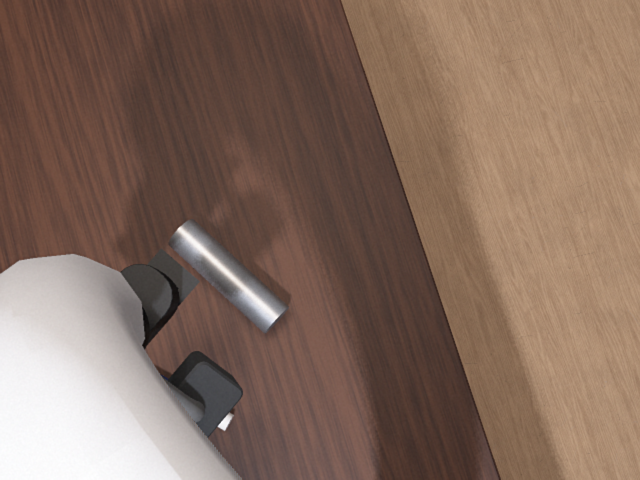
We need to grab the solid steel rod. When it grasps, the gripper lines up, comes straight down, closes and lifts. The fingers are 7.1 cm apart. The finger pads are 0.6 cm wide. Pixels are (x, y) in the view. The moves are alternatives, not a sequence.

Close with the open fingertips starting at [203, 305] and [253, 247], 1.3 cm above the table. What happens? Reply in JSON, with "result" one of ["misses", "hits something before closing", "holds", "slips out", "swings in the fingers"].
{"result": "holds"}

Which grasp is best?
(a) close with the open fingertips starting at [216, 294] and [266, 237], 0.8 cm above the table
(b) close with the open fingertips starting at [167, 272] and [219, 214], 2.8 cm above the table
(a)

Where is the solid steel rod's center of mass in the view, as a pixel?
[228, 275]

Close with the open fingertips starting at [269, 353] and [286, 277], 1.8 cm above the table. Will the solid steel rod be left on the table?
Yes.

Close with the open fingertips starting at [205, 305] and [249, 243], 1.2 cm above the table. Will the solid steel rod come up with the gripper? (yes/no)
yes

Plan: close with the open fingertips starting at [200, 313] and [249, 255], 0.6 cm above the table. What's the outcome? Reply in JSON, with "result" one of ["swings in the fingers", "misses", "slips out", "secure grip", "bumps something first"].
{"result": "secure grip"}
